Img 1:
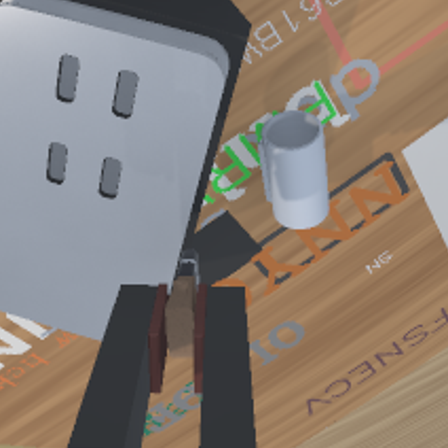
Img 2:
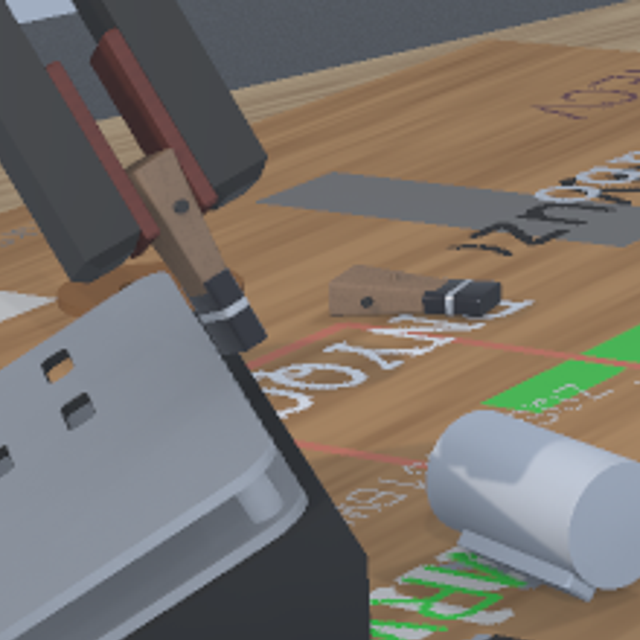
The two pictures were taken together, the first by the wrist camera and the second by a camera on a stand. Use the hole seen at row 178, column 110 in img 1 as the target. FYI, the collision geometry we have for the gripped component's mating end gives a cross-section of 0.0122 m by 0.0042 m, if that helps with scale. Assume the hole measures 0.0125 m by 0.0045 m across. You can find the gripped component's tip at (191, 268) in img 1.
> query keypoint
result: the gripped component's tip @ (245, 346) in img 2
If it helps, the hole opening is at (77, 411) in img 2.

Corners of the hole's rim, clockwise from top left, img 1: (104, 156), (121, 161), (115, 199), (98, 195)
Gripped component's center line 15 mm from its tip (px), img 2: (191, 256)

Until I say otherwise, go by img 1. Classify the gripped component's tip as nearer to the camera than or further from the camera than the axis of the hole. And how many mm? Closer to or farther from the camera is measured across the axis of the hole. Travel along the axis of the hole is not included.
19.1 mm further

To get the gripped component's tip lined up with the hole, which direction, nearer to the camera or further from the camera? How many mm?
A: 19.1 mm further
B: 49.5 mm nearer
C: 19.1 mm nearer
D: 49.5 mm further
C
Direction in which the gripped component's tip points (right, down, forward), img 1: [0.01, -0.40, 0.92]
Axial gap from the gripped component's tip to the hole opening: 1.1 mm

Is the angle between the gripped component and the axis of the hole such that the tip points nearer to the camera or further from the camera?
Further

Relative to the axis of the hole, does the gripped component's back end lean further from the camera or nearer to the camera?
Nearer
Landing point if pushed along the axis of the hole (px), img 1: (191, 265)
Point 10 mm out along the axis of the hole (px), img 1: (99, 201)

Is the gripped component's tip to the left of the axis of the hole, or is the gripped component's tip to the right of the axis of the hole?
Right

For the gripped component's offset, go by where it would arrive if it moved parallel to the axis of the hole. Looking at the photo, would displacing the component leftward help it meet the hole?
Yes
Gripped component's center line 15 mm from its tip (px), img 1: (186, 298)

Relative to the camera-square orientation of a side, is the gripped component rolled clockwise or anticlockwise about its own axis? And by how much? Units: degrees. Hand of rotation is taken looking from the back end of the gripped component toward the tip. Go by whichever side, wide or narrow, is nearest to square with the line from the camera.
13° anticlockwise

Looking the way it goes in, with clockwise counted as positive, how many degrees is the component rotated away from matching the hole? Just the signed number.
-18
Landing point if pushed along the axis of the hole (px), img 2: (249, 352)
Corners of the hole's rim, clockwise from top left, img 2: (60, 407), (85, 391), (95, 414), (70, 431)

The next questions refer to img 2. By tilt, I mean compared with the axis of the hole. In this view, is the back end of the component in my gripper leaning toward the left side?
No

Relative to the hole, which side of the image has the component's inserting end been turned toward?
Left
